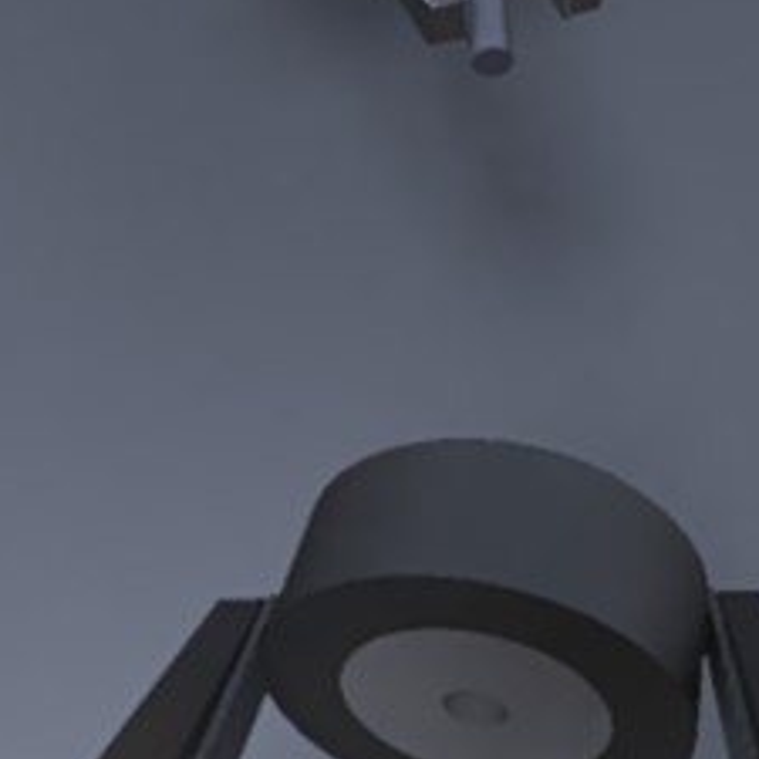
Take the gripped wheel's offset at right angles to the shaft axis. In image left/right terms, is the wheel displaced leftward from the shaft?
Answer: Yes

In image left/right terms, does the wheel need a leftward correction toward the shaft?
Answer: No

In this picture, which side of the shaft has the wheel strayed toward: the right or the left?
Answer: It has strayed toward the left.

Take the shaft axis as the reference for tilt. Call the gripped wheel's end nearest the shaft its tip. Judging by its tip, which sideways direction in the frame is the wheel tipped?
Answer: Right

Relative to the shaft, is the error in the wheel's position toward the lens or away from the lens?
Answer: Away from the lens

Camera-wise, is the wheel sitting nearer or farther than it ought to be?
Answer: farther

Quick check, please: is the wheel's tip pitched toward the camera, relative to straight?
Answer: No

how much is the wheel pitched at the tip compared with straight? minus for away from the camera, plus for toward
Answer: -16°

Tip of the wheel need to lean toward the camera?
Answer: Yes
